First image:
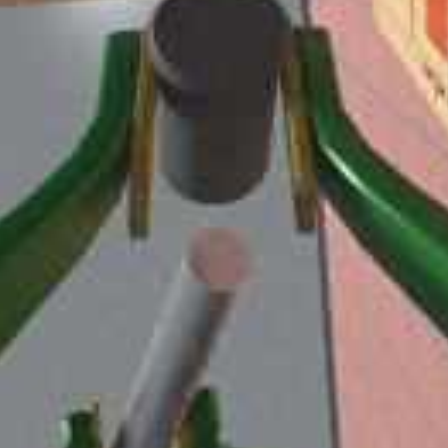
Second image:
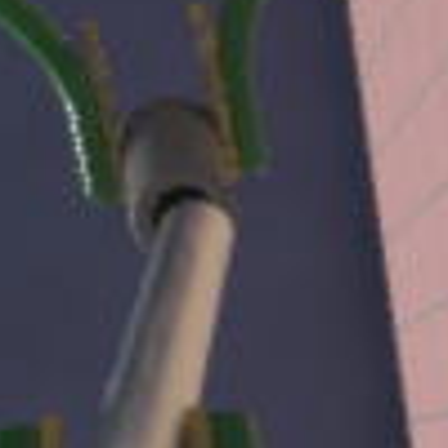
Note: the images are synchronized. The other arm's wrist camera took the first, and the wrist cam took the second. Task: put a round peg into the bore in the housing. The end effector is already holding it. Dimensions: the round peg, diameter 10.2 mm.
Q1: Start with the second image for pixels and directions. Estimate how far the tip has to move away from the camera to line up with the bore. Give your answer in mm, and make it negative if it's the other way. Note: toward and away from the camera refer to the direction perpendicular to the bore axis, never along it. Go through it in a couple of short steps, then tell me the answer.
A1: The second image: tip at (197, 232), bore at (184, 216)
The first image: tip at (219, 258), bore at (213, 153)
Let g be the gap along the axis, d the offset away from the second image's camera, and s the offset to the right in the second image
s ≈ 1.4 mm
In the second image it looks 2.7 mm out along the axis: 0.46 g + 0.89 d - 0.01 s = 2.7
In the first image it looks 14.9 mm out along the axis: 0.57 g - 0.82 d - 0.05 s = 14.9
Solving: g = 17.6 mm, d = -6.0 mm
Final answer: +6.0
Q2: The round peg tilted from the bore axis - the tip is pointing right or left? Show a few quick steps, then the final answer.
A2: Tip at (197, 232)
30 mm back along its center line: (167, 344)
If it were straight, that would be at (219, 345)
The difference has a component of 51.6 px left
At about 8.13 px/mm, that's 51.6 / 8.13 = 6.3 mm
Its tail end leans asin(6.3 / 30) = 12° that way, so its tip points right
Final answer: Right
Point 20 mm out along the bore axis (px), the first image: (209, 230)
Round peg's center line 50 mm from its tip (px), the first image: (150, 423)
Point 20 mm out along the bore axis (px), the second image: (196, 278)
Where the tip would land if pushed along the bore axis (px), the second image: (186, 181)
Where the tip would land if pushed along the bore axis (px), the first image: (223, 190)
